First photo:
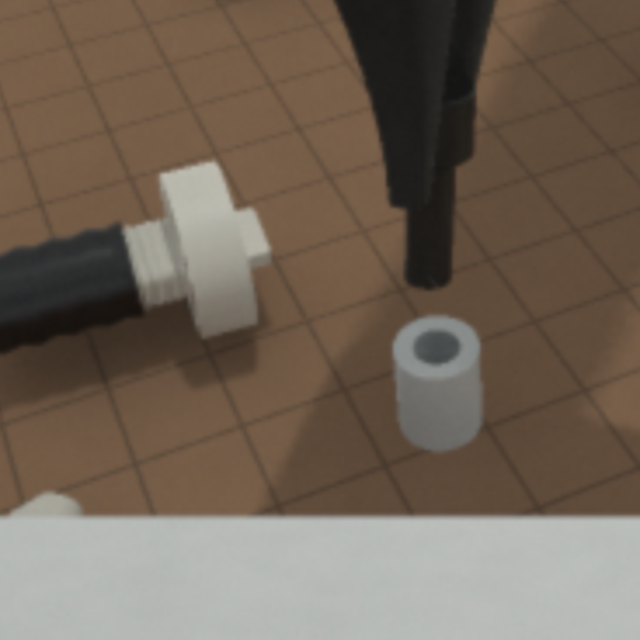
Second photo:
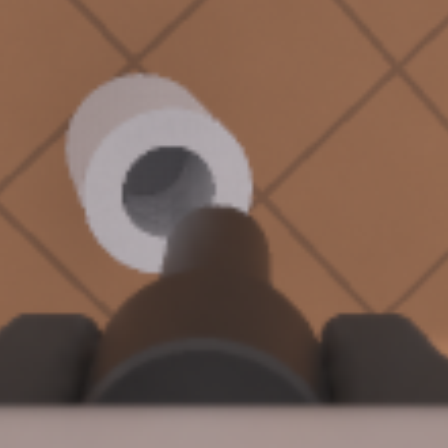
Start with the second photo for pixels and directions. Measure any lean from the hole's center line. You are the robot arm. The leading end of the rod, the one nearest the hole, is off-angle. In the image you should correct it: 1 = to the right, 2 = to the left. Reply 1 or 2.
2

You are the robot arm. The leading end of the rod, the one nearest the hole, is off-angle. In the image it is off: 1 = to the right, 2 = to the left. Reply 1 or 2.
1

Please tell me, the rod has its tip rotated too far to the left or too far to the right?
Too far to the right.

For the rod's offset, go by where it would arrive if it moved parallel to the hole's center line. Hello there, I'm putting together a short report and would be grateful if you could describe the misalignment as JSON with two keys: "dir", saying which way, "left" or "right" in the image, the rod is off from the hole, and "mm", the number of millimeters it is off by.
{"dir": "right", "mm": 1}
